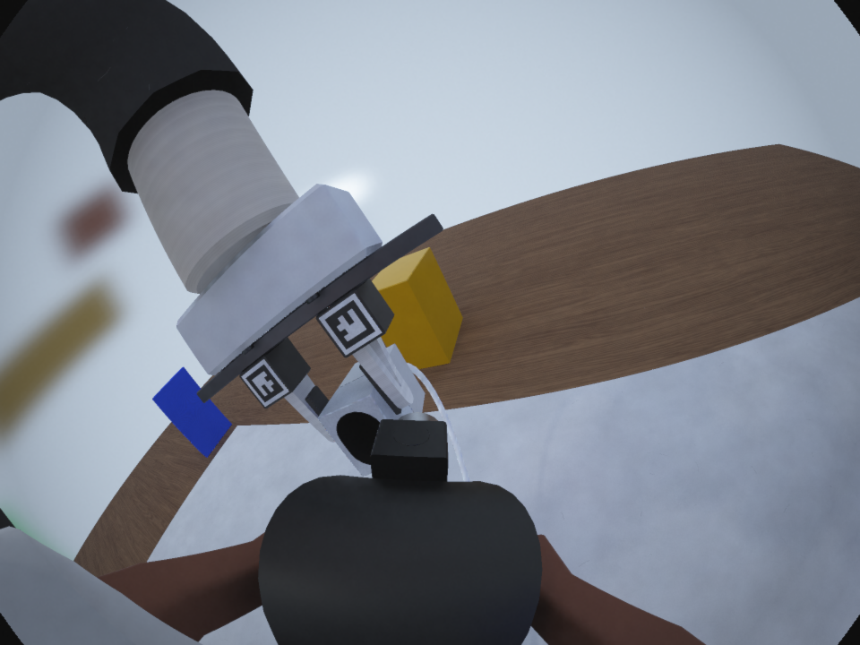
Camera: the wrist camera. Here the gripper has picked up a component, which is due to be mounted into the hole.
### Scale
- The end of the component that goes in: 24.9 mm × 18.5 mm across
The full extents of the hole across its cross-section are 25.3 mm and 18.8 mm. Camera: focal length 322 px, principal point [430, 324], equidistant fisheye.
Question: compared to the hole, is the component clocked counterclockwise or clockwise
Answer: clockwise
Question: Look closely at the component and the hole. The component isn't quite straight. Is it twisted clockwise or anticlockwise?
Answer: clockwise
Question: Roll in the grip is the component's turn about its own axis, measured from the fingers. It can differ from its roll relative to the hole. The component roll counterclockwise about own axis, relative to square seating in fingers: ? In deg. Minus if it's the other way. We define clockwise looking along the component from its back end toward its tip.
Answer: 0
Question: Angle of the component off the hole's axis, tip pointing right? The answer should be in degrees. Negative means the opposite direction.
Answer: -2
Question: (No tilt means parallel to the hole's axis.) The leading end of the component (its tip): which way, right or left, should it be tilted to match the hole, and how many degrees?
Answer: Right, 2°
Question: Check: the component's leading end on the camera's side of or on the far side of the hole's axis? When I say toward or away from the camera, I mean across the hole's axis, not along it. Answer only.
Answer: camera's side
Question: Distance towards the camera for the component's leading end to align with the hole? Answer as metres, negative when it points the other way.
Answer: -0.007
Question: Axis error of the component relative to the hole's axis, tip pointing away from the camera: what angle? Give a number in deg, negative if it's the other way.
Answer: +1
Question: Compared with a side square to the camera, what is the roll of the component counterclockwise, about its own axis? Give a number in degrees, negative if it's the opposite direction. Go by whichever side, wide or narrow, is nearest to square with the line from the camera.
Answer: +4
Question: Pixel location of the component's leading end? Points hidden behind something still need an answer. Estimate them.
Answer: [418, 440]
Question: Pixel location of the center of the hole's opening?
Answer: [365, 440]
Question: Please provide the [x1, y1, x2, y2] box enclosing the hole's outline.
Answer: [336, 411, 395, 465]
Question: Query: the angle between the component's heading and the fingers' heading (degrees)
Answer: 20 degrees
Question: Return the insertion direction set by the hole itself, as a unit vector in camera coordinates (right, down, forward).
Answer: [0.05, -0.27, 0.96]
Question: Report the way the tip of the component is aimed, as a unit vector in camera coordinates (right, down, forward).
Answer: [0.02, -0.27, 0.96]
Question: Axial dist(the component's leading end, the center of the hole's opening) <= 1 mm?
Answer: yes
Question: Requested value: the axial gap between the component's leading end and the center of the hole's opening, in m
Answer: 0.000 m
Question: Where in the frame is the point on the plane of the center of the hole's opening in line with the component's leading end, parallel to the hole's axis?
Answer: [418, 439]
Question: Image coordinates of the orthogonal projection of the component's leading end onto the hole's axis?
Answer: [365, 440]
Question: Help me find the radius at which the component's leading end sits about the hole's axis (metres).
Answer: 0.020 m
